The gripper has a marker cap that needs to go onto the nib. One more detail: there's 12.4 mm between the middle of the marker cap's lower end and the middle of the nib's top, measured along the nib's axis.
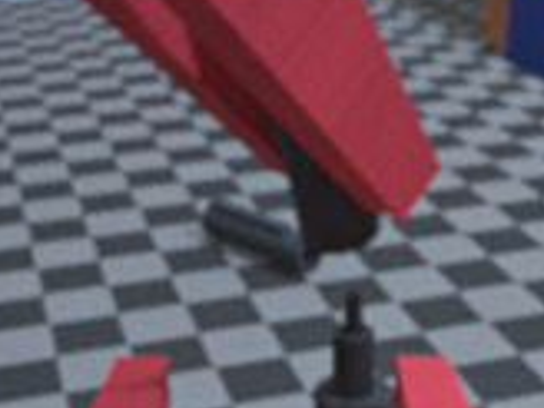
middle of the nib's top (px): [353, 290]
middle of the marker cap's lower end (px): [340, 234]
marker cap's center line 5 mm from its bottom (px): [334, 200]
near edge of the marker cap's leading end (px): [341, 256]
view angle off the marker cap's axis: 58.1°
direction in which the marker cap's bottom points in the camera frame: [0.19, 0.79, 0.58]
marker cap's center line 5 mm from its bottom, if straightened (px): [340, 196]
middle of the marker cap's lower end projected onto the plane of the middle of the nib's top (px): [340, 320]

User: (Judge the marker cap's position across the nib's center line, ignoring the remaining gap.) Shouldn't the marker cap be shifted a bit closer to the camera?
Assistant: No

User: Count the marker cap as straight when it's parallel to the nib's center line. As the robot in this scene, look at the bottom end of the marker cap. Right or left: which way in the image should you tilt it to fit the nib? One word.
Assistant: left

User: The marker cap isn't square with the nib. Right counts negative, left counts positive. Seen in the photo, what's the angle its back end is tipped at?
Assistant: 8.8°

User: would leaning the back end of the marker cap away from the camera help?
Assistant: yes

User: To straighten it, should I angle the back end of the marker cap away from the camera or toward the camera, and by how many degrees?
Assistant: Away from the camera, 8.9 degrees
